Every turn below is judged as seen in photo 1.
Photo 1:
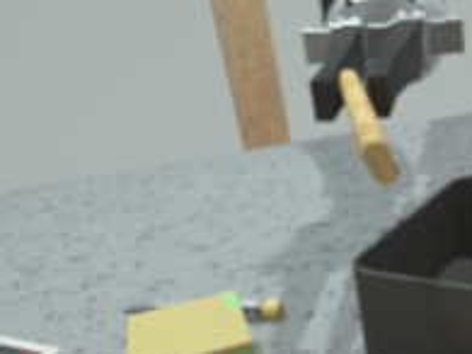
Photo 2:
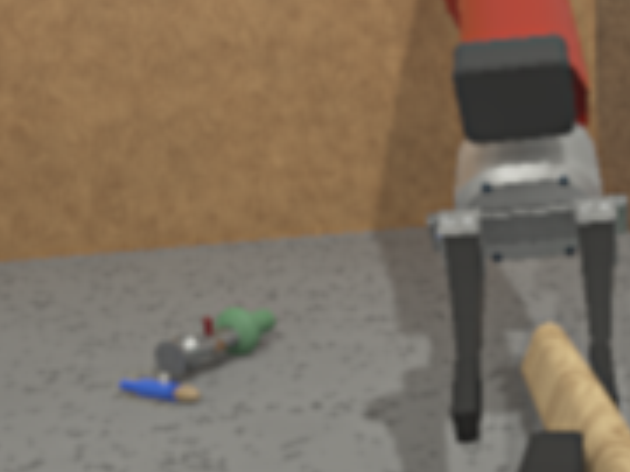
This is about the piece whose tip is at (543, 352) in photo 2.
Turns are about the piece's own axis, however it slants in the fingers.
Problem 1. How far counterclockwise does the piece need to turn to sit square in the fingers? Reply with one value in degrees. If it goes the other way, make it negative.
-22
